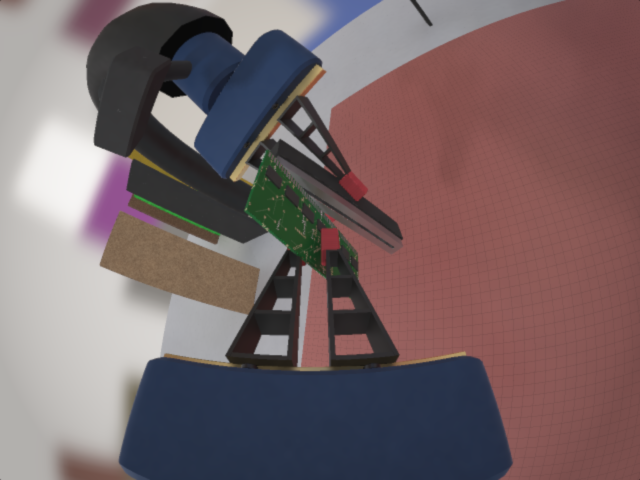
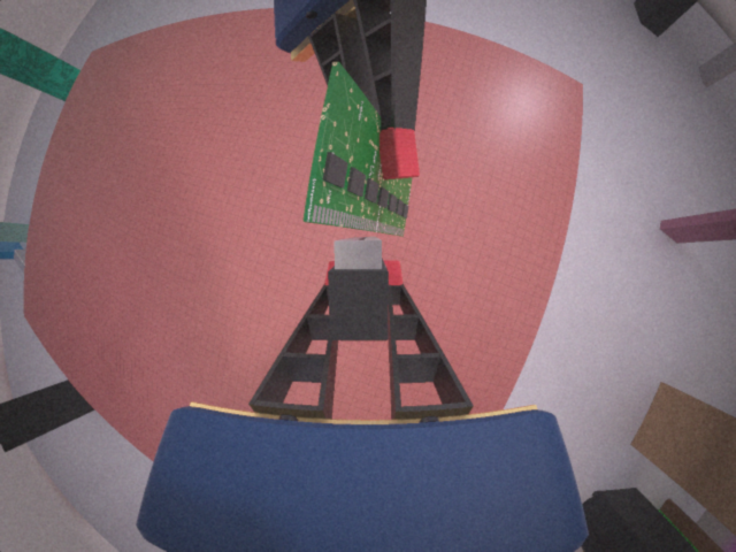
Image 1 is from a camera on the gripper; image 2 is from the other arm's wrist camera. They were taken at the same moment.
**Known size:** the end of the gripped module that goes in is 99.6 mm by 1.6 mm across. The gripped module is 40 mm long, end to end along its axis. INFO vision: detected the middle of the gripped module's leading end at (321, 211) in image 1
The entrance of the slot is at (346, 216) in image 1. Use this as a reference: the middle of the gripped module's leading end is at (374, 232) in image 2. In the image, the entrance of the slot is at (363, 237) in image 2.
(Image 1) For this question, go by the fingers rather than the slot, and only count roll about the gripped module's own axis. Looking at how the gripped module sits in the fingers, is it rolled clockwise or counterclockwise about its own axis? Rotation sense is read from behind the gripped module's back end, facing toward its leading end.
counterclockwise
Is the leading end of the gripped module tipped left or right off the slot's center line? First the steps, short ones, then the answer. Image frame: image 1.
Leading end at (321, 211)
30 mm back along its center line: (318, 254)
If it were straight, that would be at (324, 250)
The difference has a component of 7.3 px left
At about 1.97 px/mm, that's 7.3 / 1.97 = 3.7 mm
Its back end leans asin(3.7 / 30) = 7° that way, so its leading end points right
Answer: right
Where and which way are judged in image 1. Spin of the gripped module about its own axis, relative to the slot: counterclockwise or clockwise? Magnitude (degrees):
18° clockwise
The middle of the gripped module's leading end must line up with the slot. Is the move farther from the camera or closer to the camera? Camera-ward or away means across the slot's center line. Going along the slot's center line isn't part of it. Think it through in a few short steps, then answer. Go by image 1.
Image 1: leading end at (321, 211), slot at (346, 216)
Image 2: leading end at (374, 232), slot at (363, 237)
Let g be the gap along the axis, d the offset away from image 1's camera, and s the offset to the right in image 1
s ≈ -14.3 mm
In image 1 it looks -5.9 mm out along the axis: 0.68 g + 0.73 d + 0.05 s = -5.9
In image 2 it looks 2.1 mm out along the axis: 1.0 g + 0.01 d + 0.01 s = 2.1
Solving: g = 2.3 mm, d = -9.3 mm
Answer: farther
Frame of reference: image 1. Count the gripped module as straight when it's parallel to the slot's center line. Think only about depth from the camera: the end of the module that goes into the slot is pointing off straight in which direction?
Toward the camera
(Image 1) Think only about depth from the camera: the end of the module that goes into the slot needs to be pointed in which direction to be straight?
Away from the camera
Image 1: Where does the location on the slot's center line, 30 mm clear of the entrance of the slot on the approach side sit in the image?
(353, 254)
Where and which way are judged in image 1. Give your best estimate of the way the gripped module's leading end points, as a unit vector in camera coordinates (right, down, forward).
[0.05, -0.81, 0.58]
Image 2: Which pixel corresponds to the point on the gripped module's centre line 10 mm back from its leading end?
(378, 206)
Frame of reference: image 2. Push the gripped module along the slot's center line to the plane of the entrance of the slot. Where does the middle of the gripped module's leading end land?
(374, 238)
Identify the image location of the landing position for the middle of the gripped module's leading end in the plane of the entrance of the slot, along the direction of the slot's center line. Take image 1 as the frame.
(321, 208)
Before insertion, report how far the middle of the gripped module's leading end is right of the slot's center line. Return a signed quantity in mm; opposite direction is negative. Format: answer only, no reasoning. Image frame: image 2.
4.4
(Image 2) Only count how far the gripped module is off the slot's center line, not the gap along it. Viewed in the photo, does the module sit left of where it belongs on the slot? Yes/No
No
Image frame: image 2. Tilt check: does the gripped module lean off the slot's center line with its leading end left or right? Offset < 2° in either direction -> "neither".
left
